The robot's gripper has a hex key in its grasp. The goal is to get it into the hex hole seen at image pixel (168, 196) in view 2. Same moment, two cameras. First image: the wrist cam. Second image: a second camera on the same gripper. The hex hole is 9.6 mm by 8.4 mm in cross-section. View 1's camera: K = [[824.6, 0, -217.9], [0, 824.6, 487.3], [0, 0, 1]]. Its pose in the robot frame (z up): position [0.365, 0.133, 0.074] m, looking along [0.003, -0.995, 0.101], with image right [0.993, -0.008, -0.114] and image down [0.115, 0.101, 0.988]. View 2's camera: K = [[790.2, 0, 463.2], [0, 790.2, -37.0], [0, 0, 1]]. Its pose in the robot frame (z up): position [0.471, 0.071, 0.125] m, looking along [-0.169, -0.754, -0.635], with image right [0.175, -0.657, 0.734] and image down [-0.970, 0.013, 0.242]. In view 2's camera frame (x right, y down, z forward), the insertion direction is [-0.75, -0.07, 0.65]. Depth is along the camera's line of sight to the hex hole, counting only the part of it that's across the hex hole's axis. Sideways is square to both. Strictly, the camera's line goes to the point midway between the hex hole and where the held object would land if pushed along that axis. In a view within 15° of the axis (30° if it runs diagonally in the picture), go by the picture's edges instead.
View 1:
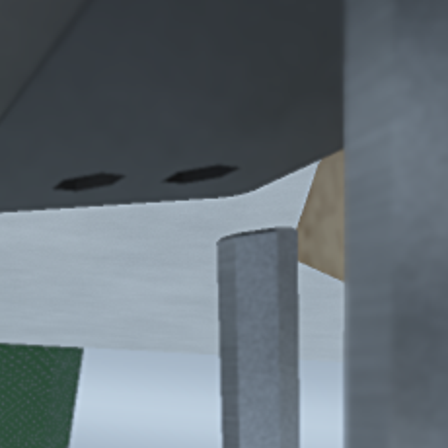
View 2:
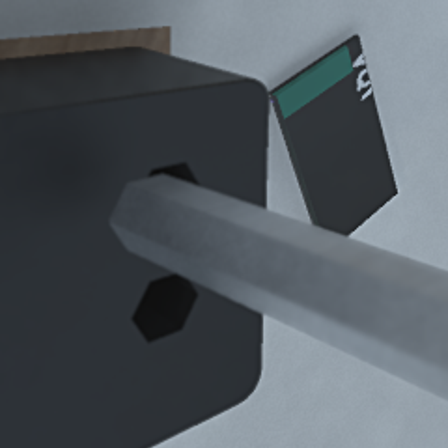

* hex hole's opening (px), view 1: (199, 174)
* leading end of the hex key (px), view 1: (256, 232)
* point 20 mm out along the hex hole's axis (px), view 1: (201, 325)
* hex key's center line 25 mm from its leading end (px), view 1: (259, 430)
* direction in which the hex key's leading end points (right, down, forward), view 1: [-0.11, -0.98, -0.15]
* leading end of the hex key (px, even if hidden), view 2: (143, 210)
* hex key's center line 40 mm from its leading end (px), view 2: (395, 311)
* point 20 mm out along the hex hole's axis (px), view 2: (256, 241)
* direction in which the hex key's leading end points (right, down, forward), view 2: [-0.79, -0.02, 0.62]
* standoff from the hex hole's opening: 9.4 mm
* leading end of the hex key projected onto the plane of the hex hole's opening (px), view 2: (106, 189)
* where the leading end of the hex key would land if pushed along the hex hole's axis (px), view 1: (255, 154)
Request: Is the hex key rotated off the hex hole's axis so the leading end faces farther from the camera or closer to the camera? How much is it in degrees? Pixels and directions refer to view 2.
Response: closer, 1 degree
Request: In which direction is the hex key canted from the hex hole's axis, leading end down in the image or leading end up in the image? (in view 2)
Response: down
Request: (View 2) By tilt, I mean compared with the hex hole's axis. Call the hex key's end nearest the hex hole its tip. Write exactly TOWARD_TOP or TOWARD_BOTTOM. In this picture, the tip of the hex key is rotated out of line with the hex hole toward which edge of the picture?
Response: TOWARD_BOTTOM
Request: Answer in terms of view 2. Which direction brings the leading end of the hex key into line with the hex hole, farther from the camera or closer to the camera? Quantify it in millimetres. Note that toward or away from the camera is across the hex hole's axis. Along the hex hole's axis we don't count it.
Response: farther, 8.3 mm
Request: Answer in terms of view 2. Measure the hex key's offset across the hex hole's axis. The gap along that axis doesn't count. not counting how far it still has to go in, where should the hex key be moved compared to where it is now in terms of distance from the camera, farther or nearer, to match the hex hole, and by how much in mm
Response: farther, 8.3 mm
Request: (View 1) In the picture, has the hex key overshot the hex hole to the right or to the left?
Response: It has overshot to the right.
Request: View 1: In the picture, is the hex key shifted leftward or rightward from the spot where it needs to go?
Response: It's shifted rightward.
